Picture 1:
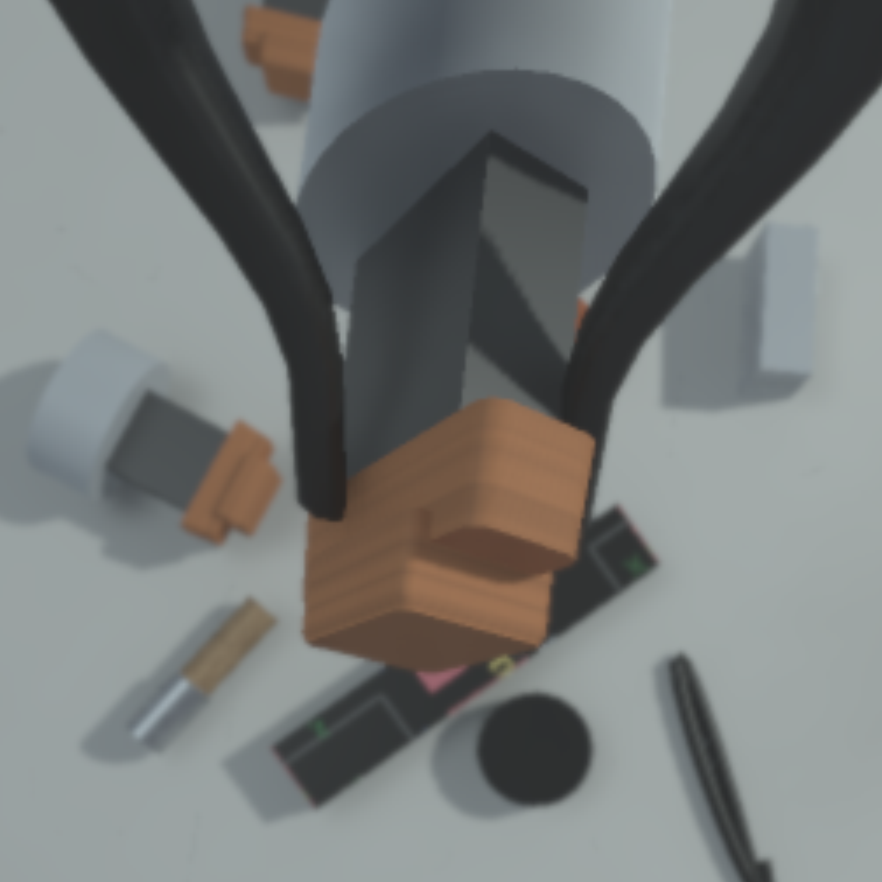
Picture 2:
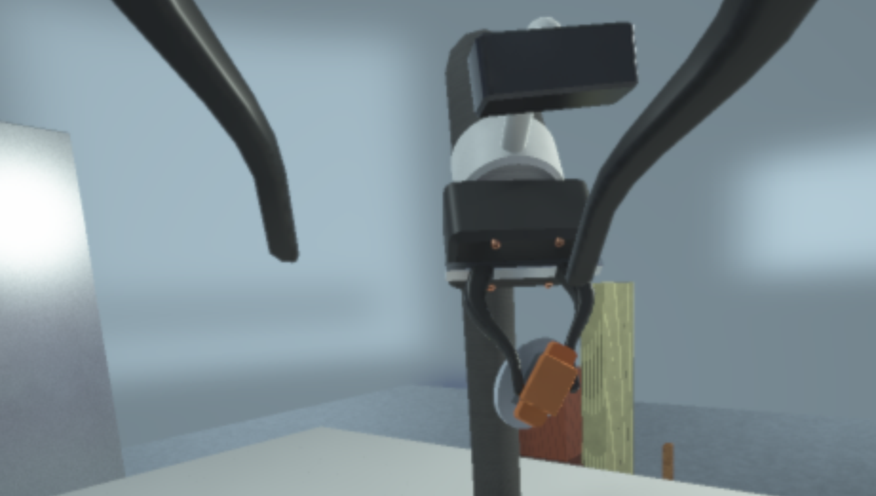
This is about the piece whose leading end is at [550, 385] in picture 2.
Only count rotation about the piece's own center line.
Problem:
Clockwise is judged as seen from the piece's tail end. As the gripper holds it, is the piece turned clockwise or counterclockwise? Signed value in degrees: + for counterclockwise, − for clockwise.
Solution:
+30
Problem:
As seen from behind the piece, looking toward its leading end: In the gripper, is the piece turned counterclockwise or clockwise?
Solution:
counterclockwise
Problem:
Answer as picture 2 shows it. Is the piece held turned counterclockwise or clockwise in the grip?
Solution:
clockwise
